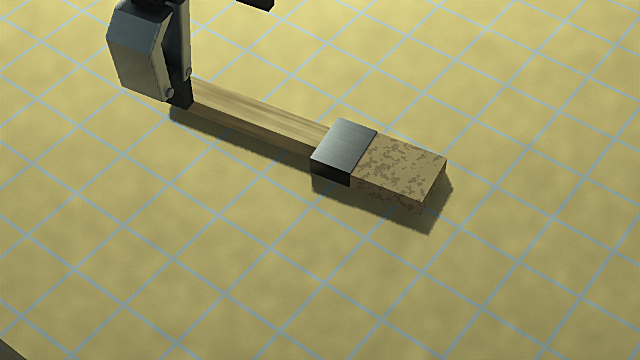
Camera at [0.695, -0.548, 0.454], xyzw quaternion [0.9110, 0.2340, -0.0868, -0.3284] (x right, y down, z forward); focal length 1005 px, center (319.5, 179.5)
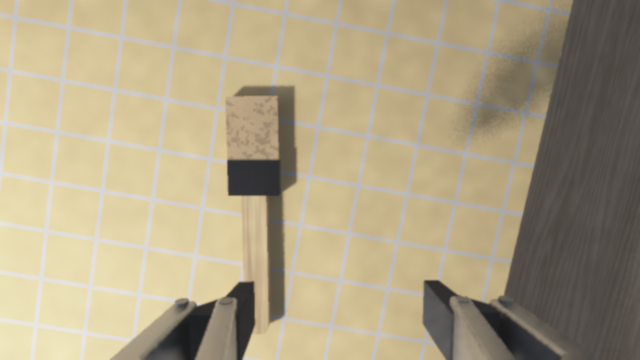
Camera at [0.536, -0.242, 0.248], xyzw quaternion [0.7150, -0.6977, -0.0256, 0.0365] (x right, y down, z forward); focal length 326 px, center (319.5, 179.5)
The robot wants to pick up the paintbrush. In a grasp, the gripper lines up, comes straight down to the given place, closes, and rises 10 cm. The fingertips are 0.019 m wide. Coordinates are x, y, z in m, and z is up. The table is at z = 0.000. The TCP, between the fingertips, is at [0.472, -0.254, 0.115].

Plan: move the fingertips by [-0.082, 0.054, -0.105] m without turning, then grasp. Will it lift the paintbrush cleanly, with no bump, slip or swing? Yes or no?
No
